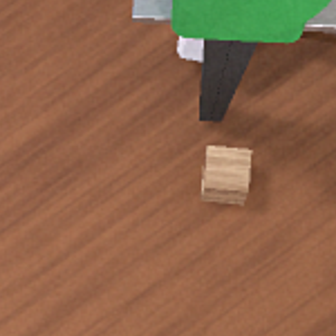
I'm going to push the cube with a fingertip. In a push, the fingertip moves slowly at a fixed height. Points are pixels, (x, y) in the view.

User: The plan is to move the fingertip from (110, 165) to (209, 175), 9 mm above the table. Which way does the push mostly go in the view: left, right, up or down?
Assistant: right

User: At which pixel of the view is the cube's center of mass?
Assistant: (225, 175)

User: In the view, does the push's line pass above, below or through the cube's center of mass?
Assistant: Through it

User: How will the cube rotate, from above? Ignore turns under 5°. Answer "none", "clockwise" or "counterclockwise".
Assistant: none
